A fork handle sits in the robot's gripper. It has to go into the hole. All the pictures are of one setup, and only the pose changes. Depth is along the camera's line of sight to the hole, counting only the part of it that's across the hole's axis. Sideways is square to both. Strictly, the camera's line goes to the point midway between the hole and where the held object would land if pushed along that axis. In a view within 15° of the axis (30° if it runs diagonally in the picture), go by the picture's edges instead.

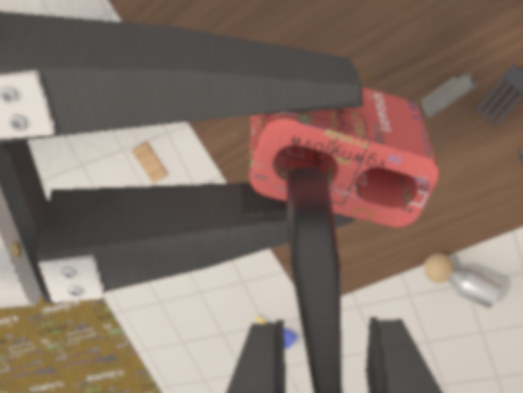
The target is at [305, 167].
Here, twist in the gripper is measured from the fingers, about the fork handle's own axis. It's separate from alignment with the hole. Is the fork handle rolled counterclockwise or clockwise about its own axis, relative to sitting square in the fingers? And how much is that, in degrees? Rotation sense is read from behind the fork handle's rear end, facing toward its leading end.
clockwise, 6.1°
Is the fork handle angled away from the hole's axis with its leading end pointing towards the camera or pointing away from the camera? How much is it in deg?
away, 0.7°
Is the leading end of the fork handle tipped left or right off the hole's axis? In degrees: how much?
left, 0.7°
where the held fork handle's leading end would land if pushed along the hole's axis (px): [306, 166]
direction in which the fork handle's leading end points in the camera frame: [-0.06, -0.70, 0.72]

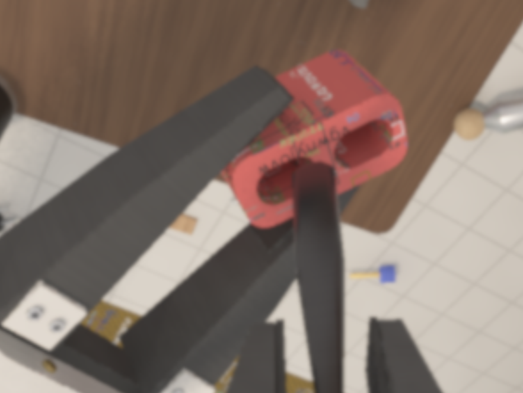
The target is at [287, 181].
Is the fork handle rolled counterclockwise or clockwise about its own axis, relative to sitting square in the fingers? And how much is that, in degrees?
counterclockwise, 13.2°
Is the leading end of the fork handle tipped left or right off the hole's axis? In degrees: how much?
right, 17.6°
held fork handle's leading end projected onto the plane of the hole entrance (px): [306, 159]
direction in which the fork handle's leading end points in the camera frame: [-0.04, -0.71, 0.70]

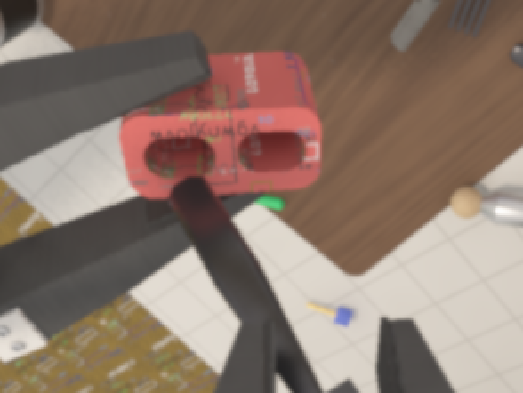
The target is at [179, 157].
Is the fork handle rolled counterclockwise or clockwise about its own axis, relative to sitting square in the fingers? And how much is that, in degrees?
counterclockwise, 21.9°
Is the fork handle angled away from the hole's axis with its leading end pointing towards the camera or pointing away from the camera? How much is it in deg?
away, 3.4°
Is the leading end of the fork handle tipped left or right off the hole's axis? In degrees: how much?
left, 17.4°
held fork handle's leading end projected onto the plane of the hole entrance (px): [183, 182]
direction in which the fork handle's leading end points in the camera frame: [-0.41, -0.64, 0.65]

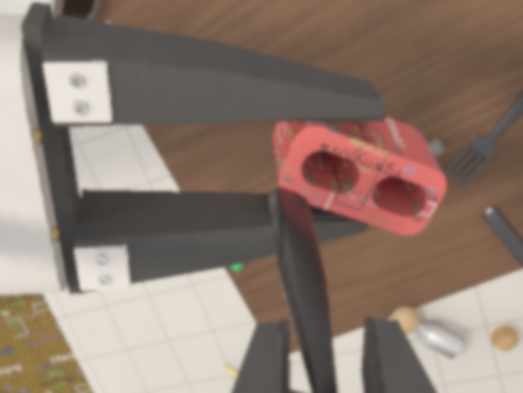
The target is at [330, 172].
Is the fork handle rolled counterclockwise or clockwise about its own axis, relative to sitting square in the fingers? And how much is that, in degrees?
clockwise, 25.3°
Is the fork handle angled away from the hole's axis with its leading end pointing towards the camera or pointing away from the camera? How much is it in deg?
towards, 0.6°
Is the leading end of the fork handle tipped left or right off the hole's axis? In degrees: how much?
left, 1.2°
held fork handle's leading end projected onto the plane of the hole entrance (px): [283, 163]
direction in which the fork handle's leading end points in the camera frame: [-0.11, -0.62, 0.77]

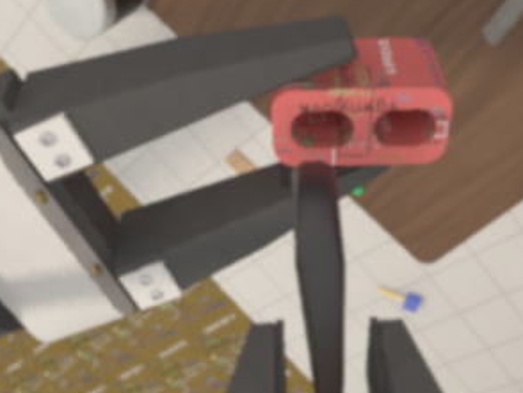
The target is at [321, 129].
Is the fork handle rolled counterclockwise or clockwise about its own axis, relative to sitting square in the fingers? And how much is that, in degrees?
0.0°
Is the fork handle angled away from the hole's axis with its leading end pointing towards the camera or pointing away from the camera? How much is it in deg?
towards, 0.3°
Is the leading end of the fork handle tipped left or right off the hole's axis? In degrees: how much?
right, 0.1°
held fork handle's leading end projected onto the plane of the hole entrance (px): [310, 130]
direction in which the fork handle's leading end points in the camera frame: [-0.04, -0.72, 0.69]

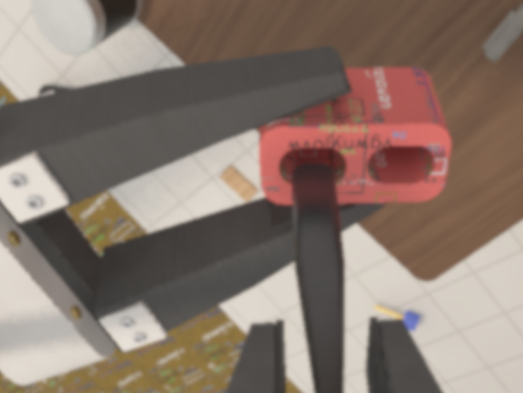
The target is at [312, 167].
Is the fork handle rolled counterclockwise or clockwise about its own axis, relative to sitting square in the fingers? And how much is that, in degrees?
0.0°
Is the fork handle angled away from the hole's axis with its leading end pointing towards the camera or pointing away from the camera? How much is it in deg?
0.0°
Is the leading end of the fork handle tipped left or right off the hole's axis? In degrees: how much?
0.0°
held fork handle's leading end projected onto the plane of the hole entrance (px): [312, 167]
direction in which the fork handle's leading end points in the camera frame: [-0.04, -0.71, 0.70]

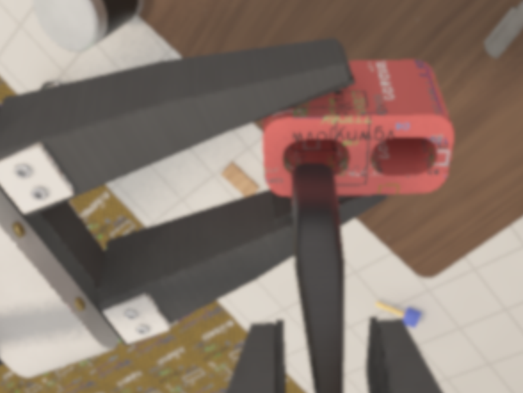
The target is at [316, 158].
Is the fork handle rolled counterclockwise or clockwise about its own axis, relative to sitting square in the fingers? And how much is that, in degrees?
0.0°
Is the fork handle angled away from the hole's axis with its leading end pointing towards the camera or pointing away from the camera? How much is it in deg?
0.0°
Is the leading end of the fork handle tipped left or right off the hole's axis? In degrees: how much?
0.0°
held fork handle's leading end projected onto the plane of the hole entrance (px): [312, 162]
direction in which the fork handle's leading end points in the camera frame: [-0.04, -0.71, 0.70]

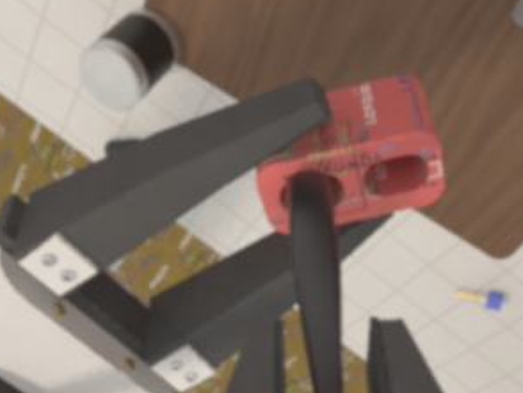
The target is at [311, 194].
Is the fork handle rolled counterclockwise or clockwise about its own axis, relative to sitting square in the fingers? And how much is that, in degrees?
0.0°
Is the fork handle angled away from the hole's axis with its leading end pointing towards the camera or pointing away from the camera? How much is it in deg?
away, 1.9°
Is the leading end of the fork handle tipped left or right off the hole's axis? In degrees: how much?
left, 1.0°
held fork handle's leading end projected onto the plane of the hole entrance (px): [307, 173]
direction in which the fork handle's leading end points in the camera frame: [-0.05, -0.69, 0.72]
